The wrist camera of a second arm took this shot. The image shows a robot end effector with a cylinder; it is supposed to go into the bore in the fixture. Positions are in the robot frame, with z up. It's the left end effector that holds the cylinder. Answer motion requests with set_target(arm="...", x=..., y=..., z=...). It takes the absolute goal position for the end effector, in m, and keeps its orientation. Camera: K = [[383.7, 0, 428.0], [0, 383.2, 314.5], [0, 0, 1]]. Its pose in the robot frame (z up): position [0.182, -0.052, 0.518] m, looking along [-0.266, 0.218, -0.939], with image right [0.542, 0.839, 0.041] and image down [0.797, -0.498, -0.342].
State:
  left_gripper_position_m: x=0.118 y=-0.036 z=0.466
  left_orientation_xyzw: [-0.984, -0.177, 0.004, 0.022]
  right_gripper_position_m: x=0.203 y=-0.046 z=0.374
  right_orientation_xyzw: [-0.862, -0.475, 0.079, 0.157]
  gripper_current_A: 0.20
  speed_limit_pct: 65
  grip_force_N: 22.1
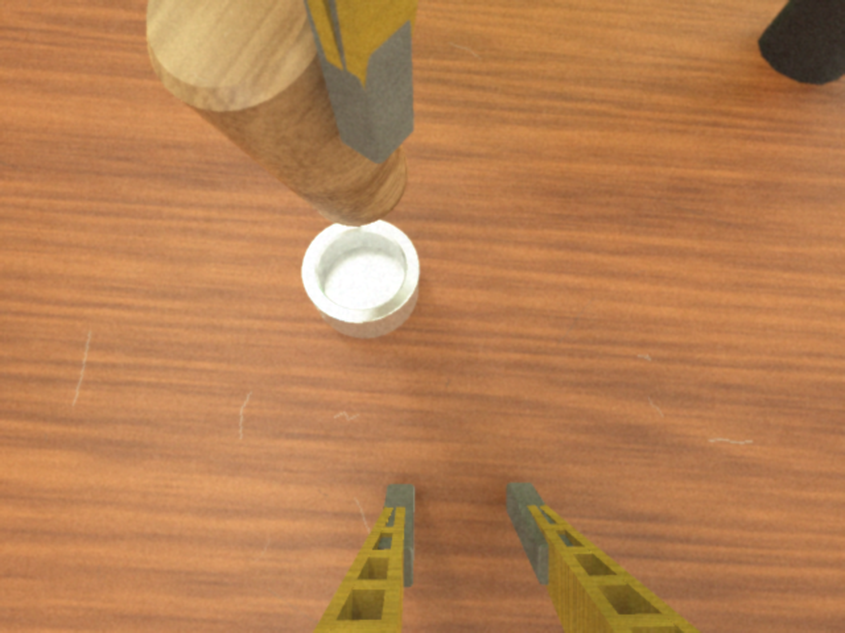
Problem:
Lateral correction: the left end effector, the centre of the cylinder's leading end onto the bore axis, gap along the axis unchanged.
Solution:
set_target(arm="left", x=0.120, y=-0.043, z=0.466)

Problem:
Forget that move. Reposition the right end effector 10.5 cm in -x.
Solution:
set_target(arm="right", x=0.098, y=-0.046, z=0.374)
